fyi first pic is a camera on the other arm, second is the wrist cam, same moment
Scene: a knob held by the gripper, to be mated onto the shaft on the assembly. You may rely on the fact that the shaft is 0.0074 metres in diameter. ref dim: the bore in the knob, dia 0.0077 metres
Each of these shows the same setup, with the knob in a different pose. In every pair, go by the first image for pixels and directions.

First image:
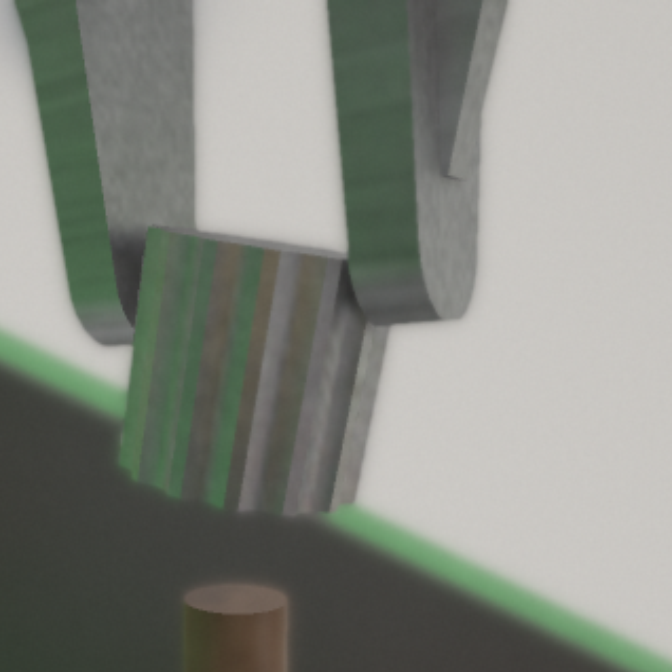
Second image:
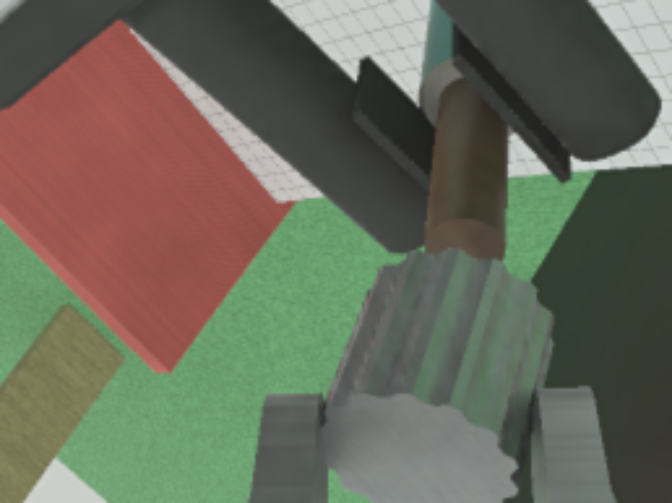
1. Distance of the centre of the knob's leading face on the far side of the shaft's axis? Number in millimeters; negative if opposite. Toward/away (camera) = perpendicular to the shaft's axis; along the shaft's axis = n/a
+0.1

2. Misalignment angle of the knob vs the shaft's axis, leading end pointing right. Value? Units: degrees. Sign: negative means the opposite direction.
-8

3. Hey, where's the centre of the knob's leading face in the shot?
(237, 476)

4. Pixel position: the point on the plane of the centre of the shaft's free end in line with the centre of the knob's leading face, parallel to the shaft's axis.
(236, 597)

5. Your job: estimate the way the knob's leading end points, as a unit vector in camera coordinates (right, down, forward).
[-0.14, 0.94, 0.30]

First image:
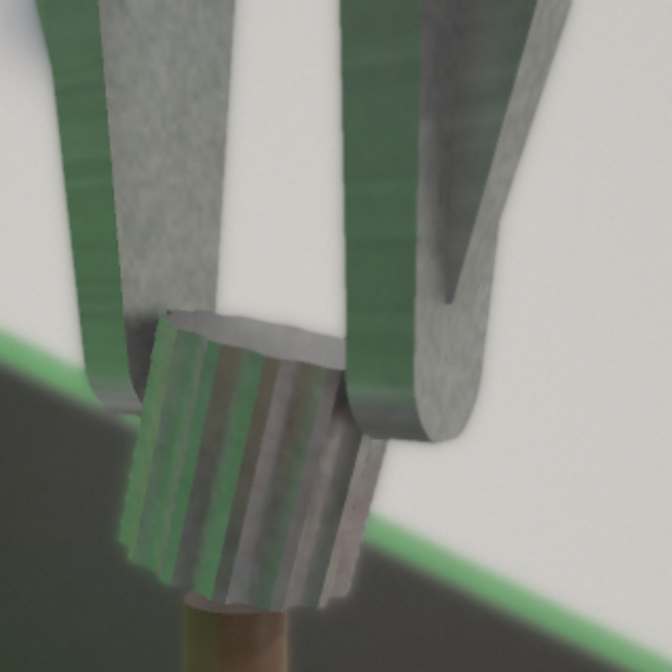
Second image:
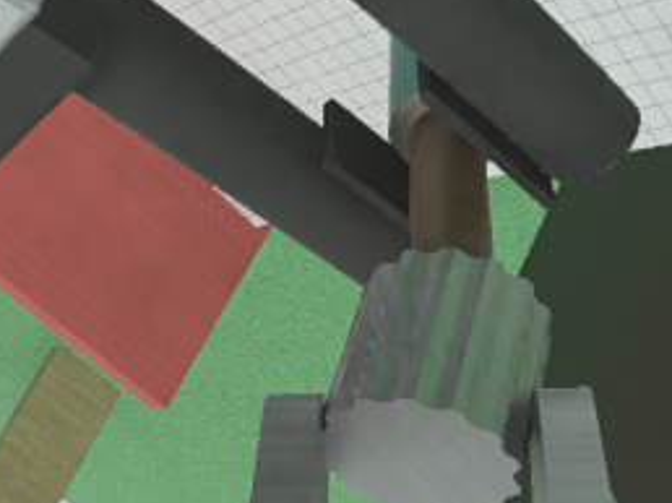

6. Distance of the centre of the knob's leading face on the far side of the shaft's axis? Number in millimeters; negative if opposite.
+0.1

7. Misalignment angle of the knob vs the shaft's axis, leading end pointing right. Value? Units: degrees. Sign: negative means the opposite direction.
-12

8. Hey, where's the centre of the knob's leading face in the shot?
(234, 558)

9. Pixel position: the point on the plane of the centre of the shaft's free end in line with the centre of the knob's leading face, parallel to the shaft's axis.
(233, 597)

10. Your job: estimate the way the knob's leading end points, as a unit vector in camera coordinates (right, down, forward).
[-0.19, 0.93, 0.32]
